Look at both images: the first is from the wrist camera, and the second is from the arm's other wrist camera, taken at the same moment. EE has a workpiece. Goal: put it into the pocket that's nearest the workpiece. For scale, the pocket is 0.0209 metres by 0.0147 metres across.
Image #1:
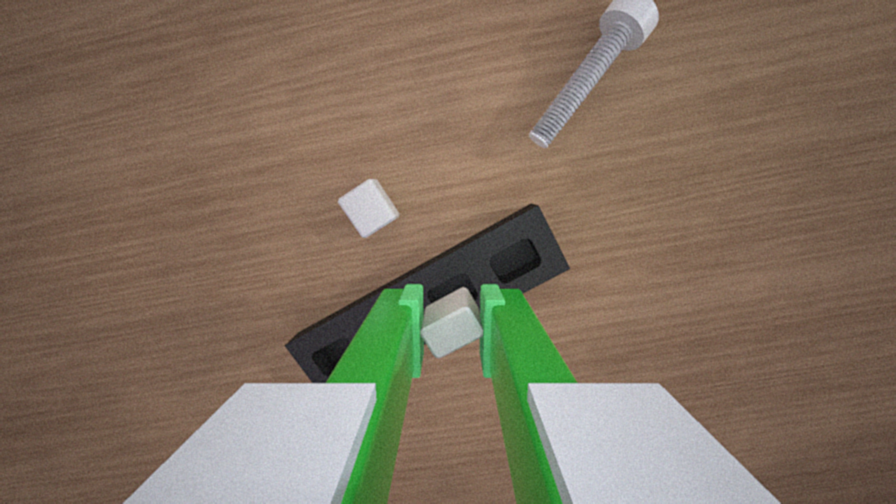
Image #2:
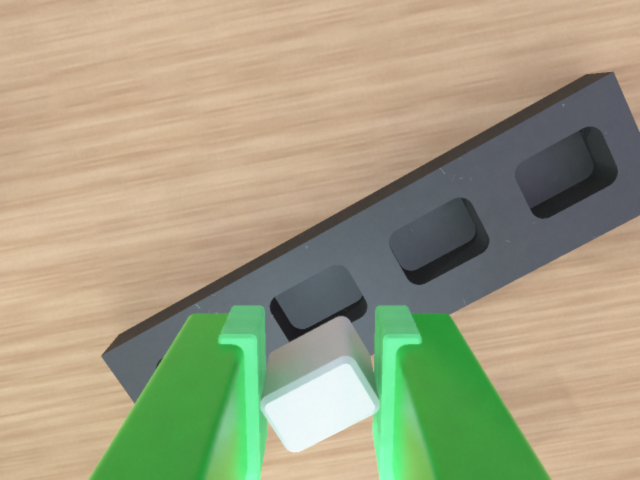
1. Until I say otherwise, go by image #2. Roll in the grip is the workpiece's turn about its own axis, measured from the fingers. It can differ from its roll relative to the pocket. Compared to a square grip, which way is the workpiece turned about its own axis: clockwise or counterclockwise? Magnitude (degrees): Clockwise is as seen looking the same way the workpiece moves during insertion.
counterclockwise, 30°

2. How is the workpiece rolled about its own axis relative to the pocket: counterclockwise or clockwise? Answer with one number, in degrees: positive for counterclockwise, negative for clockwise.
0

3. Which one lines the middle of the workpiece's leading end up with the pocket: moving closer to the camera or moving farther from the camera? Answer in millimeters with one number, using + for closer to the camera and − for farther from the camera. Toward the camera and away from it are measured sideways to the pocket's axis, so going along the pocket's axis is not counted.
3

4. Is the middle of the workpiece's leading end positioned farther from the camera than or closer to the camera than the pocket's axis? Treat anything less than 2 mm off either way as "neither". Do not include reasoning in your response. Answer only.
farther
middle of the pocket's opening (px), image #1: (452, 295)
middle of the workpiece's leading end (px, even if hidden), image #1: (452, 309)
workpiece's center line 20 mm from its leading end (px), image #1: (451, 334)
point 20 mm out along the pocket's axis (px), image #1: (452, 313)
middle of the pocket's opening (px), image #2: (318, 307)
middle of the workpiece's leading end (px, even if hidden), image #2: (319, 356)
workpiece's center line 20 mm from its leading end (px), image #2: (319, 407)
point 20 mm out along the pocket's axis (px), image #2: (318, 341)
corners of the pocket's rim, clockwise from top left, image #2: (264, 302), (342, 259), (372, 311), (295, 352)
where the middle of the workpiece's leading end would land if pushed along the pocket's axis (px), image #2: (319, 317)
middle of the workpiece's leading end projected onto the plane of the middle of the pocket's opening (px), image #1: (452, 289)
